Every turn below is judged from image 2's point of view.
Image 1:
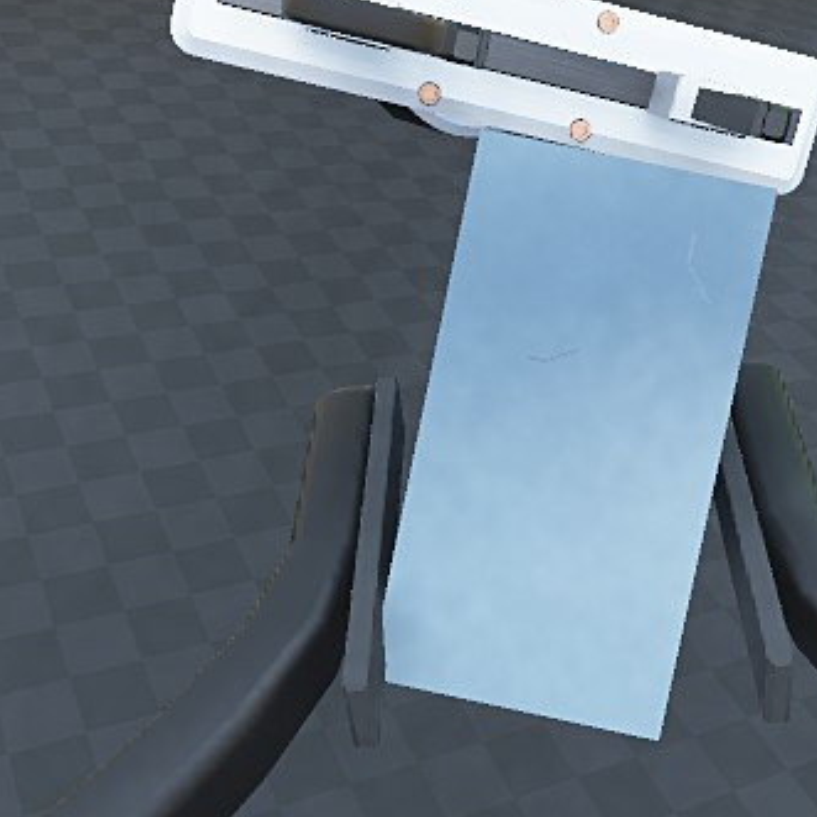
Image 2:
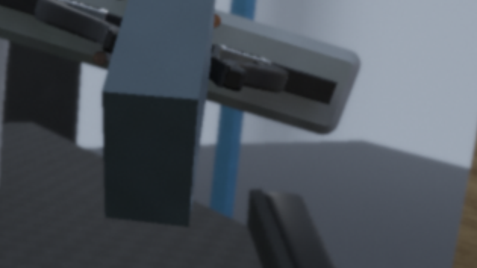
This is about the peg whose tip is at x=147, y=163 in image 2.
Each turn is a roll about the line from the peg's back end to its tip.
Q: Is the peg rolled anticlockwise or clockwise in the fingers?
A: Anticlockwise
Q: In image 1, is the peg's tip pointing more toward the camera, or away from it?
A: Away
